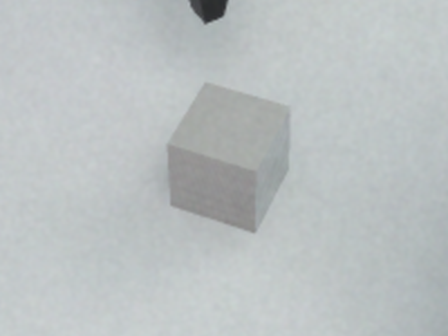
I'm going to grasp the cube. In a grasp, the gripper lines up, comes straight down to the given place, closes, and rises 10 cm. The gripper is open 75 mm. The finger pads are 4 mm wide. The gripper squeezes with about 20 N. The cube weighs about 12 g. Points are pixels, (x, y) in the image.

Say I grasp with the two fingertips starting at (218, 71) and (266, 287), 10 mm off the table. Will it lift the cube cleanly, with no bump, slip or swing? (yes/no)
yes
